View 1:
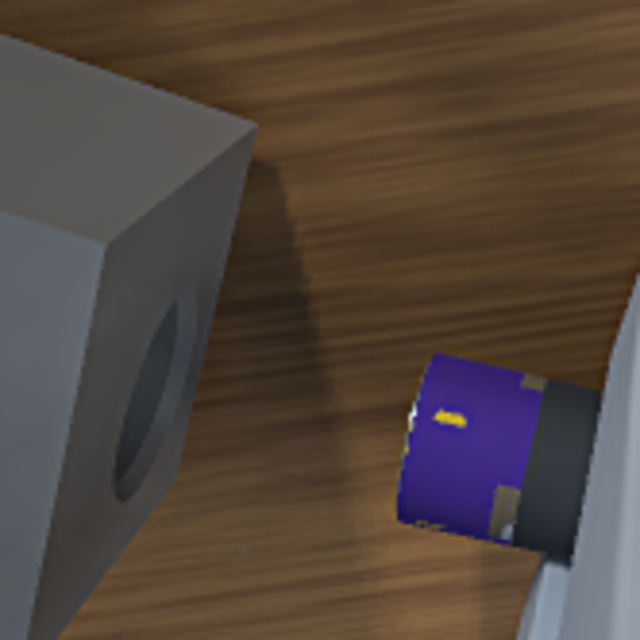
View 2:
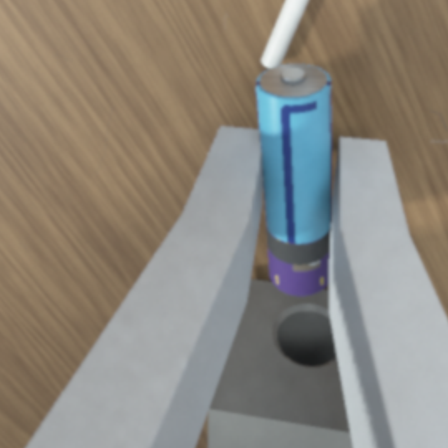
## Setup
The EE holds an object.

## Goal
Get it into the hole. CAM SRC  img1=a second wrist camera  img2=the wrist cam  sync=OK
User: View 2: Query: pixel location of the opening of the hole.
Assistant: (309, 334)
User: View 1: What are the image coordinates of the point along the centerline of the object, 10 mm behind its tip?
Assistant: (534, 463)
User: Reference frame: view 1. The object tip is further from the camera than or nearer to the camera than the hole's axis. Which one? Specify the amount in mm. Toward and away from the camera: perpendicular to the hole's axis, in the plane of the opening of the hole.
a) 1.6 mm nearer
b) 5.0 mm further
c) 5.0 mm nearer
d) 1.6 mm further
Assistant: a
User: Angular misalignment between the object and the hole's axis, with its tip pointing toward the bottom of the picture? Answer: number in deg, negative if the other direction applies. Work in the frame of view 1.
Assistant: 5
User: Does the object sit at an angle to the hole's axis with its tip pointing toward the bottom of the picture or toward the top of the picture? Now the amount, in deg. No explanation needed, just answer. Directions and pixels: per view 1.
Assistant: 5° down
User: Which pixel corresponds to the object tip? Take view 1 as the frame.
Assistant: (414, 436)
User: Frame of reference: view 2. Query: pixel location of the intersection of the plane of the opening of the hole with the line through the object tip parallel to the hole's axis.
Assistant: (295, 332)
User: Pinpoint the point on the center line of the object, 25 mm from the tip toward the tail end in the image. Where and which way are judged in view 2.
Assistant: (297, 184)
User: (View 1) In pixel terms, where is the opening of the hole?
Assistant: (157, 395)
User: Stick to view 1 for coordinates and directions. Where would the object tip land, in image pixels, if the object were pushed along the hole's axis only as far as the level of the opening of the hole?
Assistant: (165, 358)
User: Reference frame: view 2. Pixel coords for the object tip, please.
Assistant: (301, 272)
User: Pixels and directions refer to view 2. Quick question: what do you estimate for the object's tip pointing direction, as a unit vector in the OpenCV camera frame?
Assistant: [0.06, 0.89, 0.46]
